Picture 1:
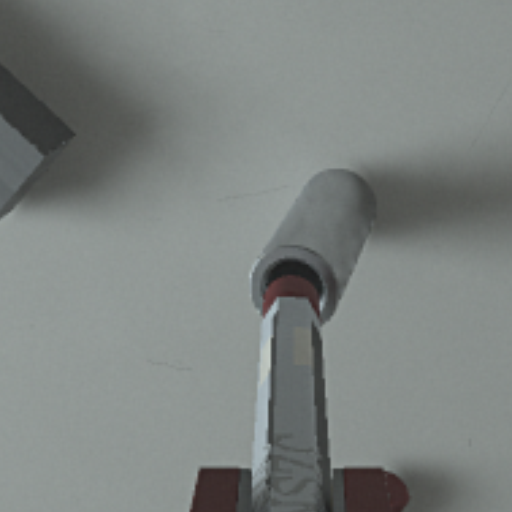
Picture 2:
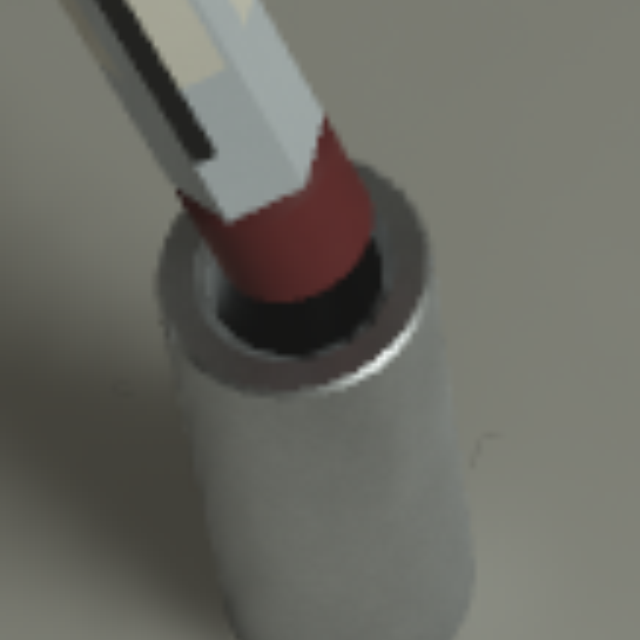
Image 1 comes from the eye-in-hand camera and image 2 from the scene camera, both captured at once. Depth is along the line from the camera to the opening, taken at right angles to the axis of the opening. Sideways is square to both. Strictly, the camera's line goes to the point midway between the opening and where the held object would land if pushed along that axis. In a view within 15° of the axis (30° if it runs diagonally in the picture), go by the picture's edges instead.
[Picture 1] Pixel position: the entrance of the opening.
x=293, y=289
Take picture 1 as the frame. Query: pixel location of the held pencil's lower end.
x=291, y=300
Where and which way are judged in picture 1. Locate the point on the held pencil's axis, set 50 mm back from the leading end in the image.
x=291, y=419
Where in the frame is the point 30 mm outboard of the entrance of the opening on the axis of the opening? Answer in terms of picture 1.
x=254, y=363
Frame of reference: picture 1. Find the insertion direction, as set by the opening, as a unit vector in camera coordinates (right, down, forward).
[0.22, -0.23, 0.95]
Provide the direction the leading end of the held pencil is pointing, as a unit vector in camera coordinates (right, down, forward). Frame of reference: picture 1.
[0.00, -0.15, 0.99]
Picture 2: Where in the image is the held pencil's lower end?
x=299, y=238
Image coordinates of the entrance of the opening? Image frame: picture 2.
x=294, y=269
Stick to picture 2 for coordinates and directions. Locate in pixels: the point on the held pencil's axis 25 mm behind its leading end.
x=176, y=28
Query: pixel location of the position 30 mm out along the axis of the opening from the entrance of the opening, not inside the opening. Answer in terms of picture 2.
x=253, y=39
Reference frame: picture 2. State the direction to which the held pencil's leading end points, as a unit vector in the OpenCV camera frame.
[0.20, 0.63, 0.75]
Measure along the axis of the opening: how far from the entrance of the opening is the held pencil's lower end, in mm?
2.6 mm
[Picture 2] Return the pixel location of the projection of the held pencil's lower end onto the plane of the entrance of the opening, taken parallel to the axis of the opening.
x=302, y=256
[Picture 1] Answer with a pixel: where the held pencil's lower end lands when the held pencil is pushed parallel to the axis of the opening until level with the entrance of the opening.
x=294, y=294
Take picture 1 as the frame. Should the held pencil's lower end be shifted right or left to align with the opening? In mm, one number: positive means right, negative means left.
-0.6
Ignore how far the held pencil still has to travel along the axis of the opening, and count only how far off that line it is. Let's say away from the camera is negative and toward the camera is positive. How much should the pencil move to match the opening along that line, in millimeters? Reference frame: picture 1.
+0.9 mm
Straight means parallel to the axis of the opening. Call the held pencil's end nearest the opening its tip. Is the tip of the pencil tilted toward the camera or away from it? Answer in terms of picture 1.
away
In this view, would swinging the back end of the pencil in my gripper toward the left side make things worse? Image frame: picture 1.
No
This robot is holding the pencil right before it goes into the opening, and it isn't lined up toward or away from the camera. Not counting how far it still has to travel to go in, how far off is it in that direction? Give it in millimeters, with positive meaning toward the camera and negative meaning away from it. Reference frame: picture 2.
-0.8 mm
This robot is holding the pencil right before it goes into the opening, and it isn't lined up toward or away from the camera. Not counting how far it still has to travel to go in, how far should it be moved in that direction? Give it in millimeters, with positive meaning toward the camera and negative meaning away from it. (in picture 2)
+0.8 mm
